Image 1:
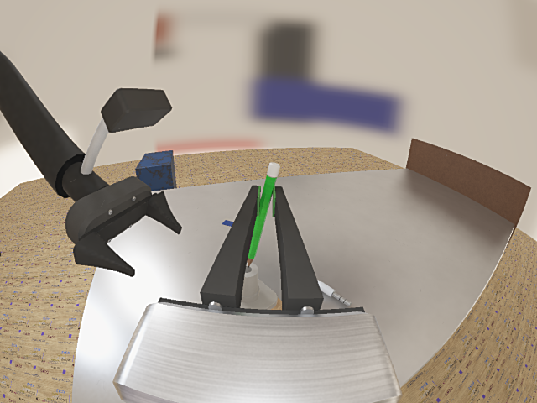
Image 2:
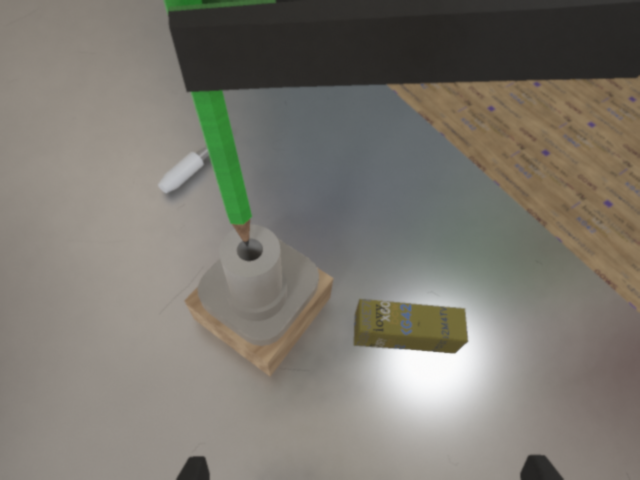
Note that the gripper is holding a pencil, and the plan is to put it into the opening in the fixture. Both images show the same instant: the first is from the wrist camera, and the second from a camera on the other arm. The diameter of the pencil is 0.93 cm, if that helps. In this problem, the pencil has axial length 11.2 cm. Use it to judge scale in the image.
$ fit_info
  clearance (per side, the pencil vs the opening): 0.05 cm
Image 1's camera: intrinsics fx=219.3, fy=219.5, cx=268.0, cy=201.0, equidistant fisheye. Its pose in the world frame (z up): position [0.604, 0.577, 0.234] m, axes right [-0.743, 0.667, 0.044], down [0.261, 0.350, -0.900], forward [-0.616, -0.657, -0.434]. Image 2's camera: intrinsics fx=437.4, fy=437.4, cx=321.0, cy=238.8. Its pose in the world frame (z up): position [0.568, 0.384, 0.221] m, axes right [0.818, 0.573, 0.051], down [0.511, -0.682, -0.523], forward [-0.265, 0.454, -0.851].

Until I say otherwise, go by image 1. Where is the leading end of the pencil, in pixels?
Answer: (247, 267)
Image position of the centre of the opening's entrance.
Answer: (246, 269)
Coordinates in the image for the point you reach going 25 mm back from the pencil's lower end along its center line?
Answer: (252, 249)
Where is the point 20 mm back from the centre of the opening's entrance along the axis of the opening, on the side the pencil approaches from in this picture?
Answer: (246, 254)
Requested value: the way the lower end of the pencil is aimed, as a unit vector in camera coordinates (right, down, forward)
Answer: [-0.24, 0.90, 0.37]
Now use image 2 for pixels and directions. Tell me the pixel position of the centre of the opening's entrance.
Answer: (249, 249)
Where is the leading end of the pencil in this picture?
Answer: (247, 245)
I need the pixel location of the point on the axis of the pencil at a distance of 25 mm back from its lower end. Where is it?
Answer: (234, 197)
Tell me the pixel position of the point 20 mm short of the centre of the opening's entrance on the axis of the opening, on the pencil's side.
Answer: (244, 221)
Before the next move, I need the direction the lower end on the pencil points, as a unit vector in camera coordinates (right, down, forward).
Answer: [0.05, 0.67, 0.74]
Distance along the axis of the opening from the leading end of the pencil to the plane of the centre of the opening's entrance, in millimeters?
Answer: 1.6 mm
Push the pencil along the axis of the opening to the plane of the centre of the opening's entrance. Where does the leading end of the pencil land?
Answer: (247, 247)
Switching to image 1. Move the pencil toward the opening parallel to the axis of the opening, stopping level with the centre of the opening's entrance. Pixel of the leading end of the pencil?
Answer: (248, 269)
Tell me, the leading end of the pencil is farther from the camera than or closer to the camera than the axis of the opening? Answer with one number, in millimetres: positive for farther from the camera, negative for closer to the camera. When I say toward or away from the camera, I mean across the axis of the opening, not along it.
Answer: 0.6
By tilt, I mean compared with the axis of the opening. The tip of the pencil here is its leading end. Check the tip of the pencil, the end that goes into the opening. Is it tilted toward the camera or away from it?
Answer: Toward the camera
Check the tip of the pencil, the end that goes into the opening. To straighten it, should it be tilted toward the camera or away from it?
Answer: Away from it
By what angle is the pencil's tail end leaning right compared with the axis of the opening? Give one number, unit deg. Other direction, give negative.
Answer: 11.6
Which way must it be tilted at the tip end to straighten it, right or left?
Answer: right
